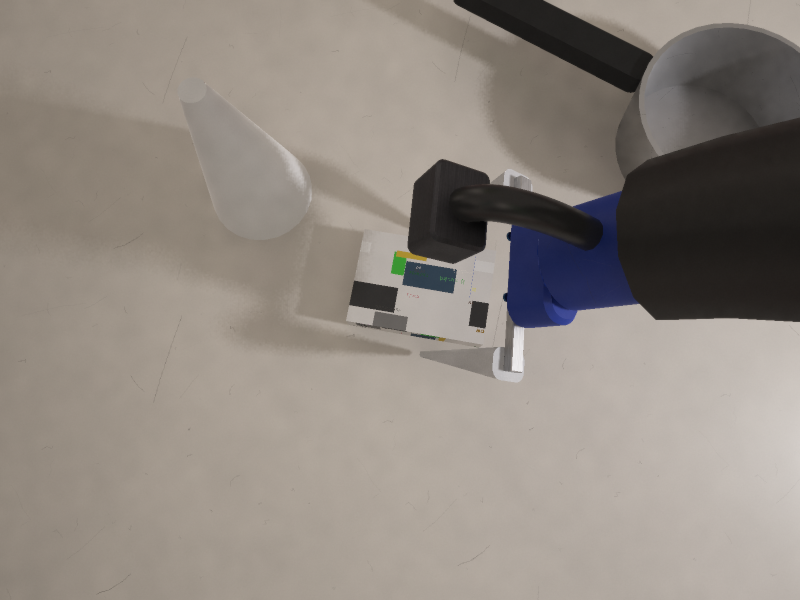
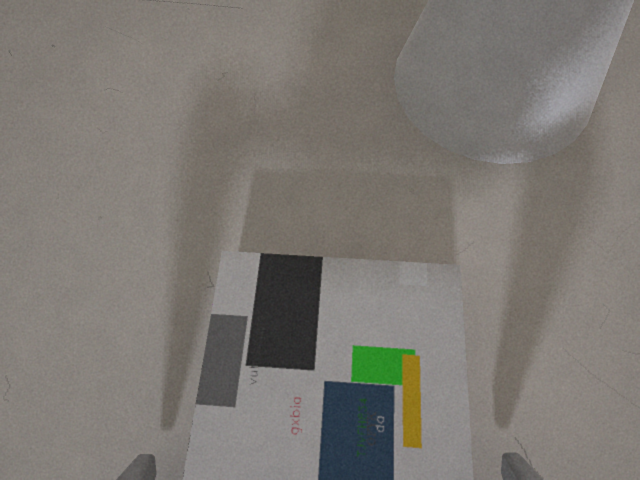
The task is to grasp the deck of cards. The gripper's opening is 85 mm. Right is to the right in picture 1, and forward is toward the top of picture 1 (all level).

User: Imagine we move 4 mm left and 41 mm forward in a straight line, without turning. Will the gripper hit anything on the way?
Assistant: Yes
